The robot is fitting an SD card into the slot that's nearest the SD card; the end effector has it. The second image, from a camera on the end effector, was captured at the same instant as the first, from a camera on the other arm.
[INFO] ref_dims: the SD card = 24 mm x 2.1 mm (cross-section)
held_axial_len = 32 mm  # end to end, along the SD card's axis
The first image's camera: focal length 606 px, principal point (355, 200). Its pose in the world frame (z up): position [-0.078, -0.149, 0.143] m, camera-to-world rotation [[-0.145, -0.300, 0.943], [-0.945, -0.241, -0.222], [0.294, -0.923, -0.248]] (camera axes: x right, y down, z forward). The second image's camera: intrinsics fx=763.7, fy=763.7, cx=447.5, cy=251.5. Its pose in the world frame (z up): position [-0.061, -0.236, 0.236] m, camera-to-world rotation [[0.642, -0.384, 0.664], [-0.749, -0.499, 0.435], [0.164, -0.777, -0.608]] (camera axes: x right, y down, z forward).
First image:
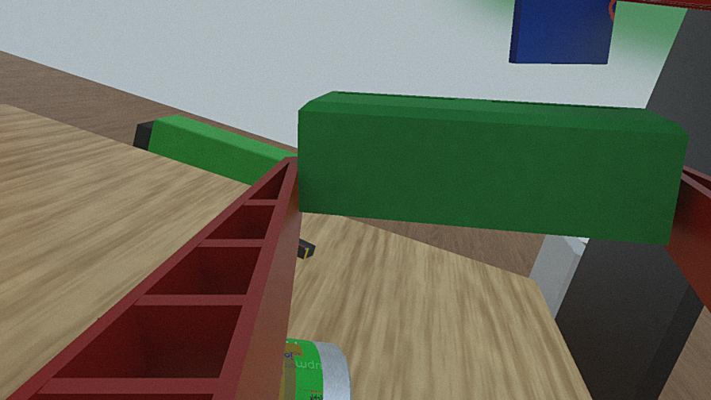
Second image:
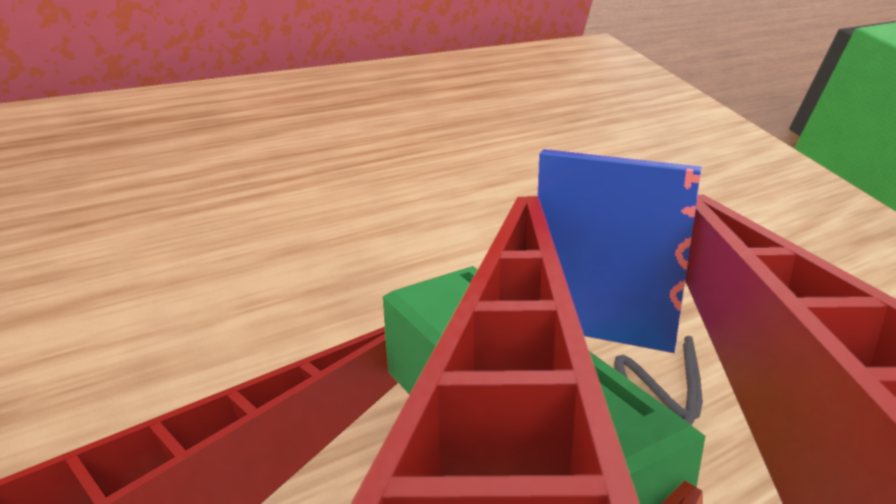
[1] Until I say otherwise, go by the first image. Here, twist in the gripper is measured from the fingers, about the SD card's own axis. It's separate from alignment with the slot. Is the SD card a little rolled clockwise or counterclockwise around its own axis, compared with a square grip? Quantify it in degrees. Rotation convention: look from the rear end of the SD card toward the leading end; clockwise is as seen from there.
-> 21° clockwise

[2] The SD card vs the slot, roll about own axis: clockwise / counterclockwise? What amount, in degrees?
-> 37° counterclockwise

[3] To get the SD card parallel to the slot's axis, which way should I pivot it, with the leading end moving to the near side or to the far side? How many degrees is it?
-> 0°
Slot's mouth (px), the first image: (554, 105)
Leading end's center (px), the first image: (559, 63)
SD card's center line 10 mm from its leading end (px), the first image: (566, 10)
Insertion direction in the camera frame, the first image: [-0.04, 0.96, 0.27]
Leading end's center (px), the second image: (602, 337)
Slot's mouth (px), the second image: (599, 375)
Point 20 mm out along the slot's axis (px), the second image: (608, 275)
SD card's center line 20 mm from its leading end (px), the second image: (611, 230)
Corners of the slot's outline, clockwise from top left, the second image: (549, 344), (560, 340), (655, 411), (643, 416)
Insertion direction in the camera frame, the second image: [0.02, 0.89, 0.46]
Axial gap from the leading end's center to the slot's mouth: 8.0 mm
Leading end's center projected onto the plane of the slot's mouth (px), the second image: (599, 375)
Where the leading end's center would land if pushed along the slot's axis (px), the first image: (554, 105)
